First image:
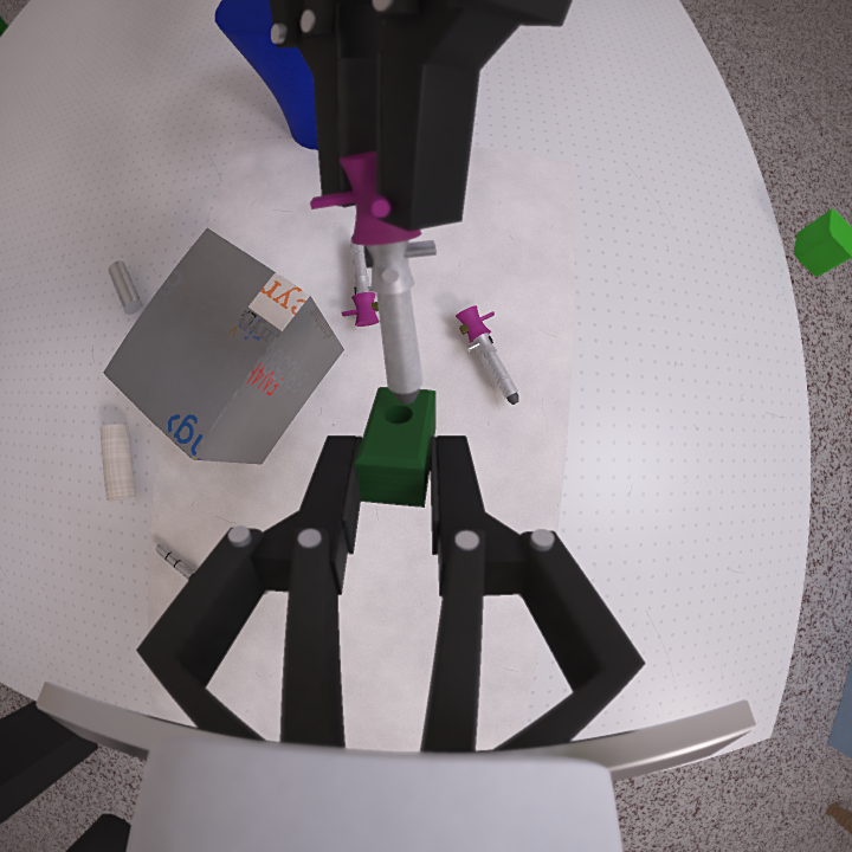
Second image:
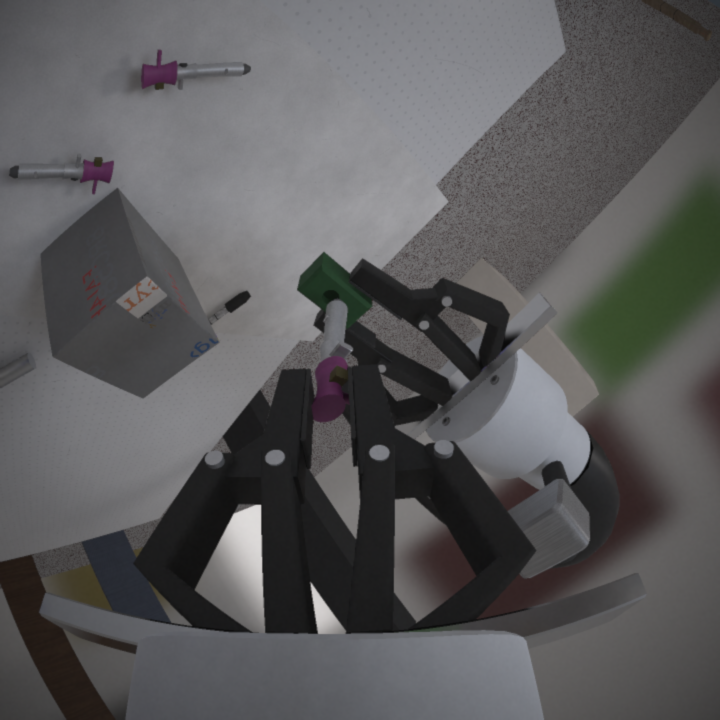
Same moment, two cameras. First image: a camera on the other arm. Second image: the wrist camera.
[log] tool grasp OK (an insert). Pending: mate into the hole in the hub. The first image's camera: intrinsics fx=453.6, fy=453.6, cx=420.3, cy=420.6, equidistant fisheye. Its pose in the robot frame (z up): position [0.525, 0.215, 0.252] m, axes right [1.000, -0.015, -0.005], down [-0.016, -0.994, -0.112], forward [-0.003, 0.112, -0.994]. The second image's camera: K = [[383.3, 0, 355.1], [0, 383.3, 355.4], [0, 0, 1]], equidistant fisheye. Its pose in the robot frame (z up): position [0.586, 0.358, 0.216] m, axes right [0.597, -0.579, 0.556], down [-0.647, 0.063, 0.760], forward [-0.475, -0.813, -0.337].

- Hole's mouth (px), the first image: (398, 414)
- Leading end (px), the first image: (407, 399)
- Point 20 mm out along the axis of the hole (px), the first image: (394, 348)
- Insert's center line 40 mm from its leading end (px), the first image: (387, 243)
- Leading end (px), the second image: (337, 302)
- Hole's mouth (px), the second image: (330, 297)
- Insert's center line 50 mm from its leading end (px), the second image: (329, 389)
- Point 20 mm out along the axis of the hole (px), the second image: (329, 322)
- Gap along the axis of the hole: 6 mm
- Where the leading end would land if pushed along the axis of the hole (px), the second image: (337, 295)
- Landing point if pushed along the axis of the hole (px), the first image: (408, 418)
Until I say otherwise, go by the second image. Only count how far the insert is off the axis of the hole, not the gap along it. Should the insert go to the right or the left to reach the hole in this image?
The left
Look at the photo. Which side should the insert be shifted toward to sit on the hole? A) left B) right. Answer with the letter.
A
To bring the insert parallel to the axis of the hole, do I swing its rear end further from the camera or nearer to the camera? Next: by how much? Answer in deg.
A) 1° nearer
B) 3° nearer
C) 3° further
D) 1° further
B
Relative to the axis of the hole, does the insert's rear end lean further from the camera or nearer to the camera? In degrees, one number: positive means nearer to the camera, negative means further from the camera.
-3
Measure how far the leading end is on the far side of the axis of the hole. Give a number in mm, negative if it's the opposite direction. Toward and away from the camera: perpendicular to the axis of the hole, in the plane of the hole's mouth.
-1
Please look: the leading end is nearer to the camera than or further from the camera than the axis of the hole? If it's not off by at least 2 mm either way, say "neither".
neither
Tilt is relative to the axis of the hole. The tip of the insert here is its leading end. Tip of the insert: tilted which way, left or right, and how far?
2° to the right
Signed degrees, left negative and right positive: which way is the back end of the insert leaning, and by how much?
-2°
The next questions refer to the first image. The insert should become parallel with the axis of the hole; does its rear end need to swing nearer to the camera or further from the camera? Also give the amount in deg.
0°
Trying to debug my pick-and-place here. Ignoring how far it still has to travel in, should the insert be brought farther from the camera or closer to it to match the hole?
Farther
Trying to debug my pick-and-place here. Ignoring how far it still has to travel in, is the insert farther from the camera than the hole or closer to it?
Closer
